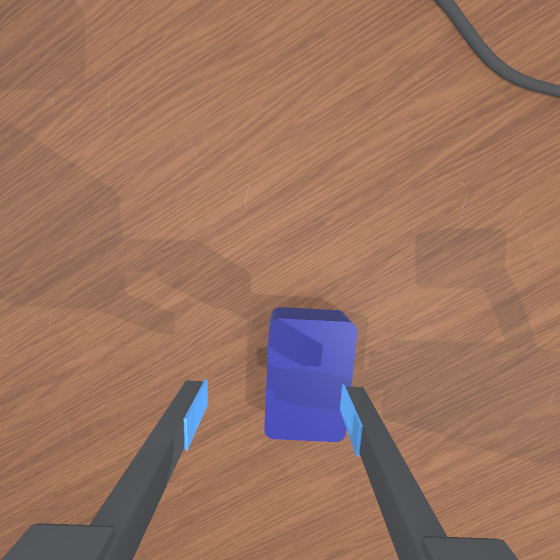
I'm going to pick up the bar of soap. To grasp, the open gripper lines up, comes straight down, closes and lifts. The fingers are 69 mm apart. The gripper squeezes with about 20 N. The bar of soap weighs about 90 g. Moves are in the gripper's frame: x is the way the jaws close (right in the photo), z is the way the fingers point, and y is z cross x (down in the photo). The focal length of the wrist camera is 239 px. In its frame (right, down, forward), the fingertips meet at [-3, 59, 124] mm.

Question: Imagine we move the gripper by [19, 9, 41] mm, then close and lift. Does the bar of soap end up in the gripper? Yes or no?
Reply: Yes

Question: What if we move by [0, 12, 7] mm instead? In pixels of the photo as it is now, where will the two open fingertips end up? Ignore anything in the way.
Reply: [211, 402] and [335, 407]

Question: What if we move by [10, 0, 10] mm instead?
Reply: [230, 381] and [353, 385]

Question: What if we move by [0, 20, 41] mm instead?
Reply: [225, 381] and [323, 384]

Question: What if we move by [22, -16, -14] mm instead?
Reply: [247, 380] and [401, 385]

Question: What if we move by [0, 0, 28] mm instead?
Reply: [220, 364] and [329, 368]
